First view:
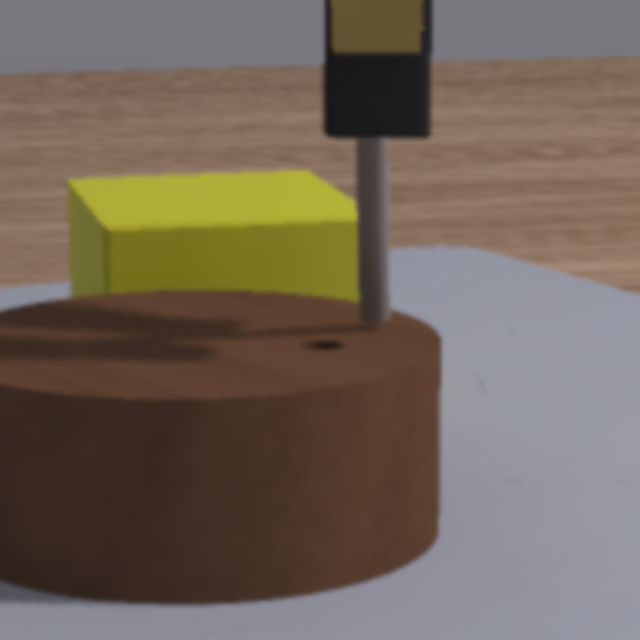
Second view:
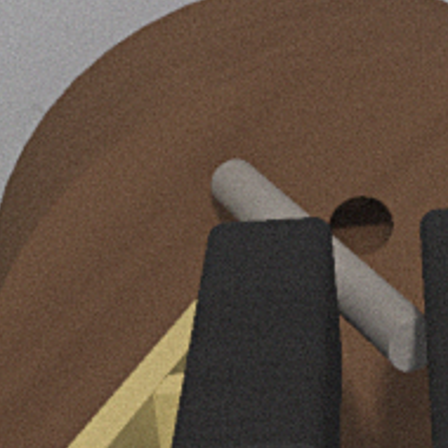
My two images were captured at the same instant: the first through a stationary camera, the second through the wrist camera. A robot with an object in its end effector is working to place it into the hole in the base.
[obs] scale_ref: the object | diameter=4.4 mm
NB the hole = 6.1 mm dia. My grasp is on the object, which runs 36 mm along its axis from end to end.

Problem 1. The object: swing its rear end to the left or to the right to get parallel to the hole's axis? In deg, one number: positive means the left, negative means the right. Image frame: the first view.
-1
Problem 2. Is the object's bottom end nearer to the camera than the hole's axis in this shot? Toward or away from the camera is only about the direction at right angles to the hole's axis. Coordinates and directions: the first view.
no
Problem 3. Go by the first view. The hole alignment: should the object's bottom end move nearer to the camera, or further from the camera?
nearer
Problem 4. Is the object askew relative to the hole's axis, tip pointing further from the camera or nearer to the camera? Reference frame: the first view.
further
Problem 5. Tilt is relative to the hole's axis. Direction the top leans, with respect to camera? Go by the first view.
Toward the camera.
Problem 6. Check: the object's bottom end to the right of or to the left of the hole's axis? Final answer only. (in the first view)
right
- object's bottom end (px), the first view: (374,316)
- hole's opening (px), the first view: (321,345)
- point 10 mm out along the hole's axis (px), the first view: (321,273)
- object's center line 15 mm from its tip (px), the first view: (372,221)
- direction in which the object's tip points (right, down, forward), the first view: [0.06, 0.86, 0.51]
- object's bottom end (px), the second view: (233,182)
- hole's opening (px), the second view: (360,226)
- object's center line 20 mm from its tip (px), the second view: (325,264)
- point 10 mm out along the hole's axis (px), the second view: (376,272)
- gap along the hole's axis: 0.0017 m
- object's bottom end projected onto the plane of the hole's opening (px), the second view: (232,174)
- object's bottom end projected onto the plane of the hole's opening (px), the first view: (374,328)
